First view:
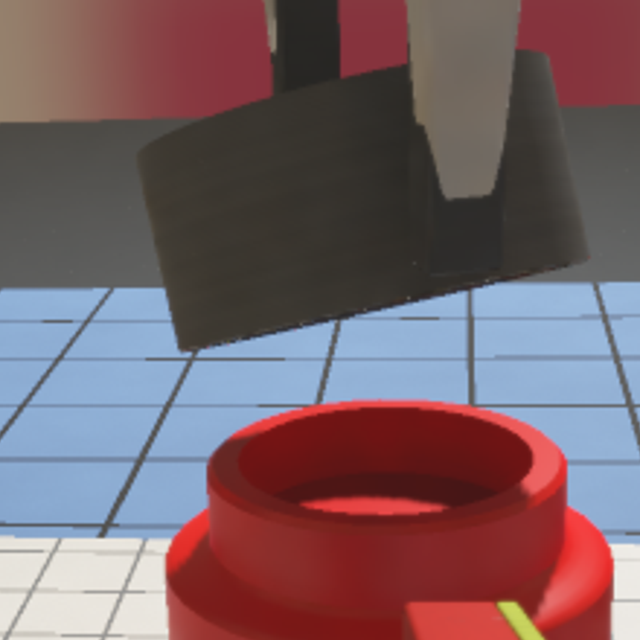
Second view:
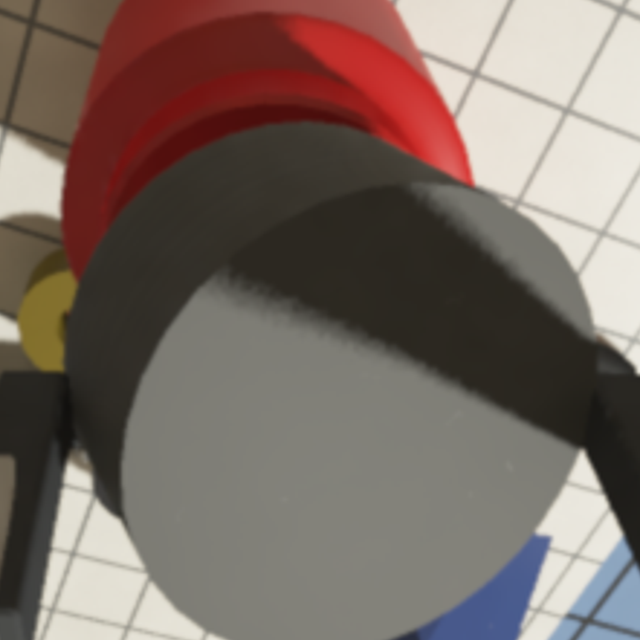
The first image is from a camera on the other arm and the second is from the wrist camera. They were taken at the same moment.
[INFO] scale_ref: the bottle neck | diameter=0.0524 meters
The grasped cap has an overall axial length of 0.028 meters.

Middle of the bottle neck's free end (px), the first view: (384, 455)
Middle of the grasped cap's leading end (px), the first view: (381, 308)
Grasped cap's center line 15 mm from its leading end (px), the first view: (359, 203)
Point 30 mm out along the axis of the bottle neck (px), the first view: (381, 255)
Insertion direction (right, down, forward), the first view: [0.05, 0.93, 0.36]
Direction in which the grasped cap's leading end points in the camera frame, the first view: [0.22, 0.97, 0.06]
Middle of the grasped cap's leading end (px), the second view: (282, 346)
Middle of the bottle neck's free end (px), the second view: (273, 270)
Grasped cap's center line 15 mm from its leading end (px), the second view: (329, 394)
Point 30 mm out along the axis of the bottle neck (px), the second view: (283, 377)
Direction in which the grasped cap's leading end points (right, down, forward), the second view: [-0.38, -0.45, 0.81]
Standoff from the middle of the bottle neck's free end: 2.23 cm
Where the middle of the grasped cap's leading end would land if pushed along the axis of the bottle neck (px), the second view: (275, 270)
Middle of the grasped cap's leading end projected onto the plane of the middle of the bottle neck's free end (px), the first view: (383, 455)
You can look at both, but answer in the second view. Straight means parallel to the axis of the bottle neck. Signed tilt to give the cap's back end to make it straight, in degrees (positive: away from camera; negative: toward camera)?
+4°
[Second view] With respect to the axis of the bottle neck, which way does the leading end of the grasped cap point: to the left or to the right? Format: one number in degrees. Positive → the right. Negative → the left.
-20
